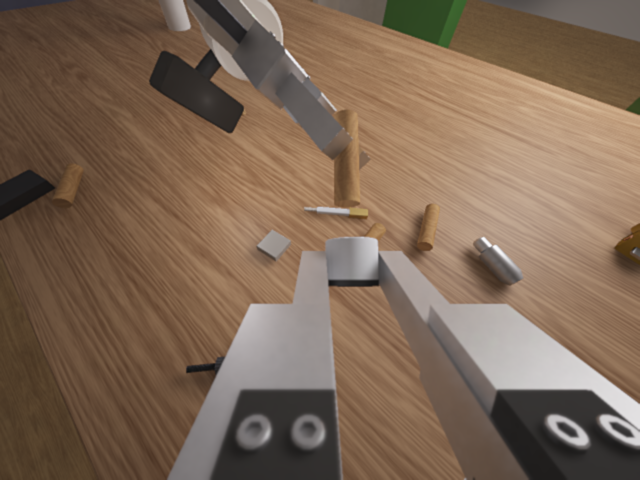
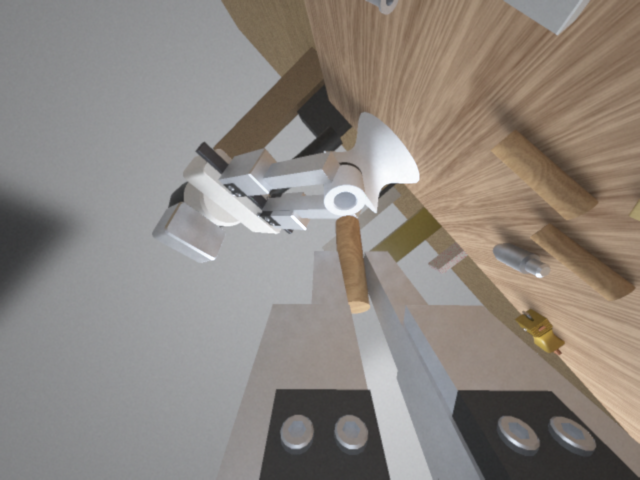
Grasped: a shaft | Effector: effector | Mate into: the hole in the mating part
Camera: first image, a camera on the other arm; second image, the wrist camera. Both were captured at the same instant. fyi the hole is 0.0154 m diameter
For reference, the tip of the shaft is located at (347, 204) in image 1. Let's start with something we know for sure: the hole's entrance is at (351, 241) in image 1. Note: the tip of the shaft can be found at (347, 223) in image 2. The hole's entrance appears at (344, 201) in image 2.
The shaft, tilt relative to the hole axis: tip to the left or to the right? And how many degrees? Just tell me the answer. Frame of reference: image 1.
0 degrees
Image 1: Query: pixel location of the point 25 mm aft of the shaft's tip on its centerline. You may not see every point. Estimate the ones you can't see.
(346, 162)
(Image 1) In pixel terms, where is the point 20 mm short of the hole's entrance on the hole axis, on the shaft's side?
(350, 205)
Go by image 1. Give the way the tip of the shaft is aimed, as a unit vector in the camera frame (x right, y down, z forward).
[0.00, 0.99, -0.16]
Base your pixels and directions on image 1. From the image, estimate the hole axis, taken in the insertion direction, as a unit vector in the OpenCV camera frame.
[0.00, 0.99, -0.16]
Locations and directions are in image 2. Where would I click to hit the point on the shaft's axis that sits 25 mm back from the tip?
(350, 257)
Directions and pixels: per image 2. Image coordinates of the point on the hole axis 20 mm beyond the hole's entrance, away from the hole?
(346, 223)
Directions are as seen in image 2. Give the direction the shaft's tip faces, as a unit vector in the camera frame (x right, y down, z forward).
[0.00, -0.79, 0.62]
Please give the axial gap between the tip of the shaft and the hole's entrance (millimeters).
21.2
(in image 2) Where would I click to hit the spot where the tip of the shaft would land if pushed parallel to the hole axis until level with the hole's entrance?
(345, 199)
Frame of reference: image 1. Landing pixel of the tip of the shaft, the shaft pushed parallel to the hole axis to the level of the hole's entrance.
(347, 241)
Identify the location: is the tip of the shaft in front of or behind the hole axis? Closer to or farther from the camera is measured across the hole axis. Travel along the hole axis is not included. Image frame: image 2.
in front
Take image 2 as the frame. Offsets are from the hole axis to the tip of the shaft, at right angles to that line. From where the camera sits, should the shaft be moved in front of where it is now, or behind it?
behind
